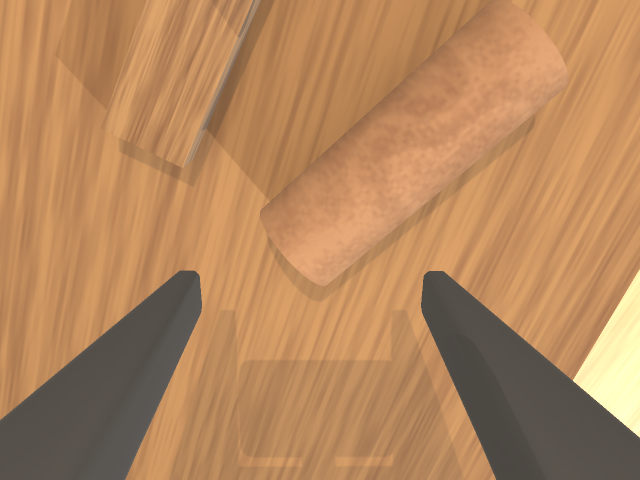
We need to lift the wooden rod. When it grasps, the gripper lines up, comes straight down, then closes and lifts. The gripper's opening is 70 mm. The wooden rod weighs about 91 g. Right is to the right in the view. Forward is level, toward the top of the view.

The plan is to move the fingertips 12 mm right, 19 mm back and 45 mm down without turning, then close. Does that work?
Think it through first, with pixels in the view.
Open fingertips: (257, 283) and (424, 283)
Their height above the table: 24 mm
Way in: clear.
The fingers overlap it by 14 mm from their tips.
They only catch its edge, so the first finger pushes it aside.
Answer: No.
